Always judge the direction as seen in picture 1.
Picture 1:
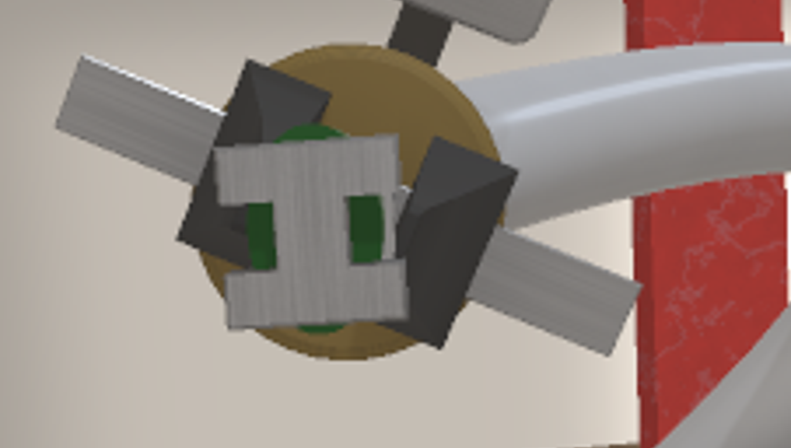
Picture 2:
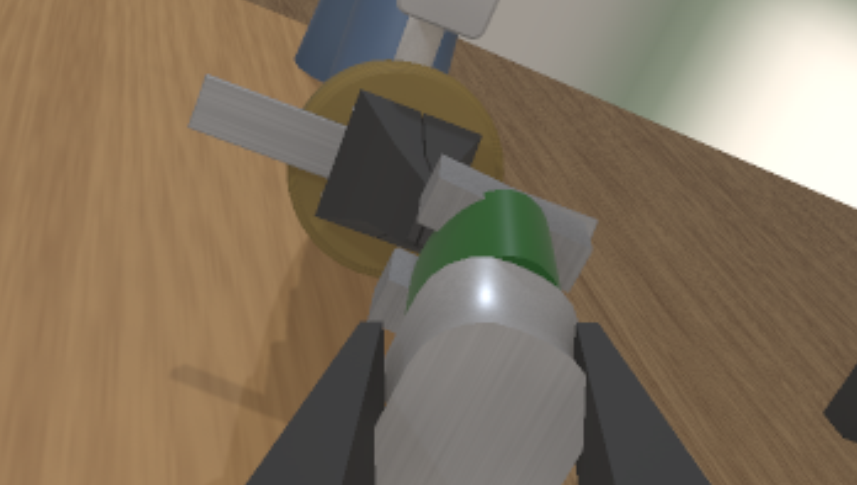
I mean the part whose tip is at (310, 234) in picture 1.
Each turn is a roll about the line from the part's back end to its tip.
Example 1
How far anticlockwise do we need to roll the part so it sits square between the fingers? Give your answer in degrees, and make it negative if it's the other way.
-26

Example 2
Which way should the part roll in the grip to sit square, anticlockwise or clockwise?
Clockwise

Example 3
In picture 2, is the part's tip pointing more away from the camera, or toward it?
Away
